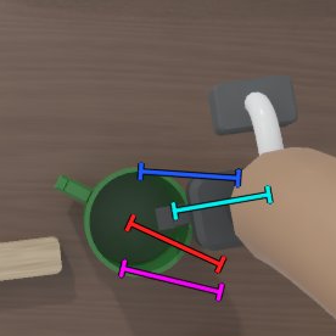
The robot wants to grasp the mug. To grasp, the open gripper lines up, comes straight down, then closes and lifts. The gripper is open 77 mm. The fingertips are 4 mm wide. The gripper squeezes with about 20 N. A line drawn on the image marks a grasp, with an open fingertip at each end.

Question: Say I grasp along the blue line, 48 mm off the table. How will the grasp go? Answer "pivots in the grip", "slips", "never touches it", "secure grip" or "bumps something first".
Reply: bumps something first
